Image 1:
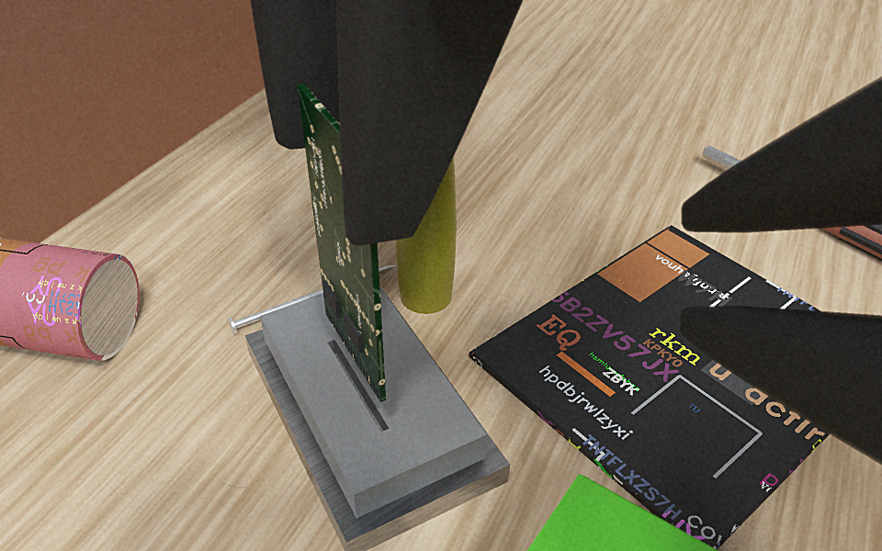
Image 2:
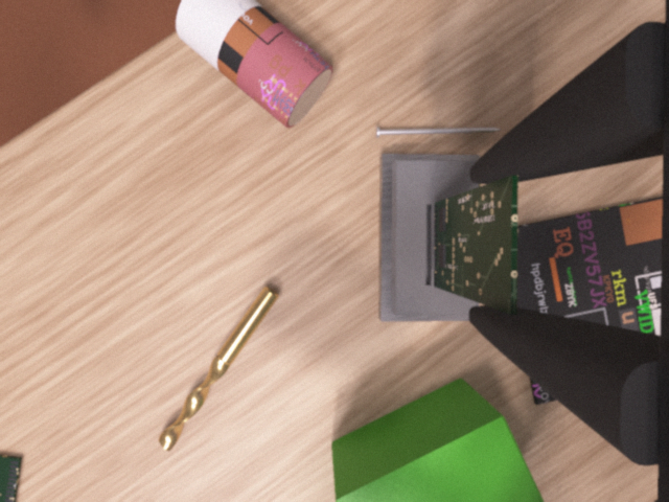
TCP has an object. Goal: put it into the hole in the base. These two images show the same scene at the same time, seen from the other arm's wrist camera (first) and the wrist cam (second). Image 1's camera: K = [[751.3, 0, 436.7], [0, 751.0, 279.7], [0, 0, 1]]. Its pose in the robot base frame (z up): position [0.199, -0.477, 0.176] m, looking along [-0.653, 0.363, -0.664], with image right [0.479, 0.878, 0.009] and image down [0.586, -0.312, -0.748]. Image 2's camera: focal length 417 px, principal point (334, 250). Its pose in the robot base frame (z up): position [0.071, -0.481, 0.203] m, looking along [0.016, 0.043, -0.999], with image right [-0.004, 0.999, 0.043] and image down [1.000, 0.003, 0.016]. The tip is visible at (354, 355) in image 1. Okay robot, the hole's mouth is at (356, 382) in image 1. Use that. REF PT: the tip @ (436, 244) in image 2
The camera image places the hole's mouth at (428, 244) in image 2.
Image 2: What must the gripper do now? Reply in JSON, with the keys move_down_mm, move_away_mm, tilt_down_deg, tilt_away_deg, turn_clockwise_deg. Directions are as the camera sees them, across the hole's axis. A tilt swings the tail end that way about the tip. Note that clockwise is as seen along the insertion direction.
{"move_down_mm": 0.0, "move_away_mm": -0.1, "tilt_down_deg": 0, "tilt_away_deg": 0, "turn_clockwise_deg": 0}
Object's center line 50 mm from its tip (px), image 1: (339, 200)
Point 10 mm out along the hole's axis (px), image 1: (354, 357)
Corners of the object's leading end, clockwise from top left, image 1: (325, 314), (331, 313), (386, 400), (380, 402)
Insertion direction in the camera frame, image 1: [-0.01, 0.75, 0.66]
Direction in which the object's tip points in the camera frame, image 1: [-0.01, 0.75, 0.66]
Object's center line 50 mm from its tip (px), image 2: (483, 244)
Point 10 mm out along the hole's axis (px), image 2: (435, 244)
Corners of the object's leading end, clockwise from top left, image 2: (434, 202), (438, 202), (437, 286), (433, 286)
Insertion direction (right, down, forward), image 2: [-0.04, -0.02, 1.00]
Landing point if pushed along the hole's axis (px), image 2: (429, 244)
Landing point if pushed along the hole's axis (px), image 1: (356, 382)
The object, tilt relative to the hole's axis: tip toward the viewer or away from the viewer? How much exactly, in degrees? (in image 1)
0.0°
